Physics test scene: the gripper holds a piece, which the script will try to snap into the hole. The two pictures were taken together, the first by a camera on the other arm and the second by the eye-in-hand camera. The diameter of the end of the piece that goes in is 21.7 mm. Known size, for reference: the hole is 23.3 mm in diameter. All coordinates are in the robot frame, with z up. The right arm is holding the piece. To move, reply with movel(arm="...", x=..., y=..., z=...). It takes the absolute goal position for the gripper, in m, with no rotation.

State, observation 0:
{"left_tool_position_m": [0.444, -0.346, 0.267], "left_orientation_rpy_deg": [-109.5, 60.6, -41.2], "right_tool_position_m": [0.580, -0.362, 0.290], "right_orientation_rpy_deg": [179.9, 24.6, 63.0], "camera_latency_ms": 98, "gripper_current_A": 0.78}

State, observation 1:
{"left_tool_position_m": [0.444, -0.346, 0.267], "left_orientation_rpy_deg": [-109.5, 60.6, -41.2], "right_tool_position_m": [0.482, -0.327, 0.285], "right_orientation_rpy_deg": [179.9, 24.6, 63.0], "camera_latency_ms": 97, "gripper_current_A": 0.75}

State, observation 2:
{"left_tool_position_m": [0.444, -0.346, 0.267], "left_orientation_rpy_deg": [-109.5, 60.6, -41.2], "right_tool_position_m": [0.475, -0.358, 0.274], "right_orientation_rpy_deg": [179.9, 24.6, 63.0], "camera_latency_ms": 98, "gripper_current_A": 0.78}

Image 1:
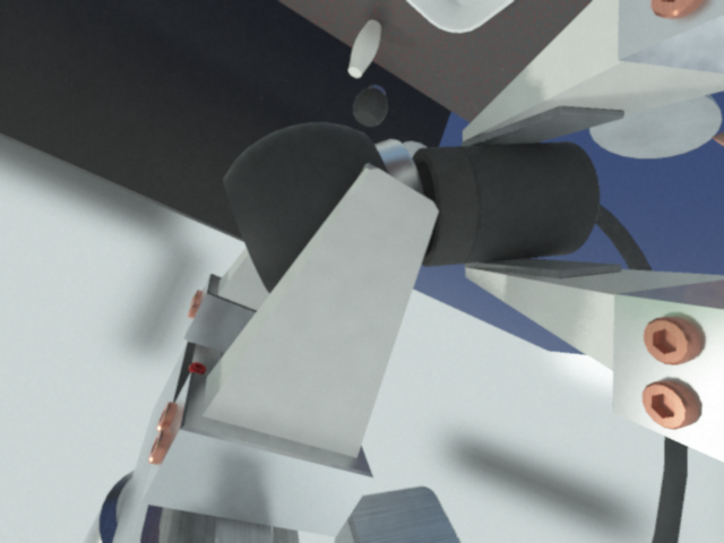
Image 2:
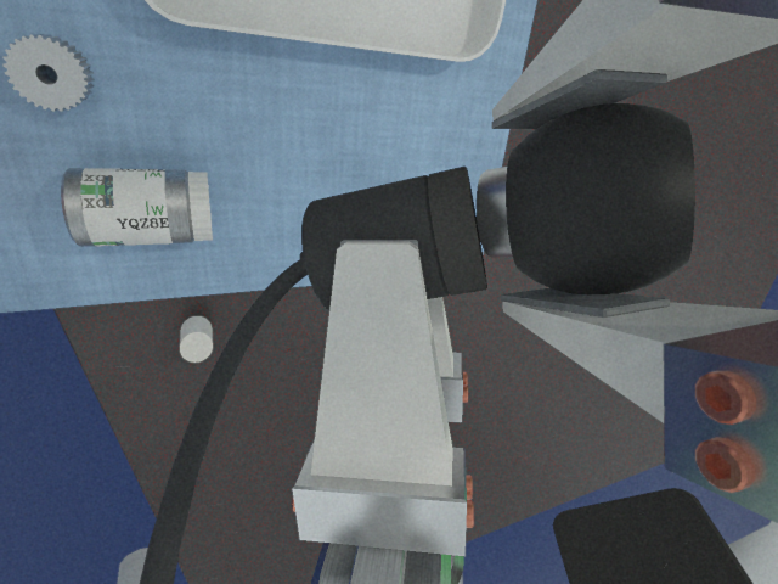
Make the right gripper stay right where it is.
movel(arm="right", x=0.475, y=-0.358, z=0.274)
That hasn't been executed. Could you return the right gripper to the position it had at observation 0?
movel(arm="right", x=0.580, y=-0.362, z=0.290)
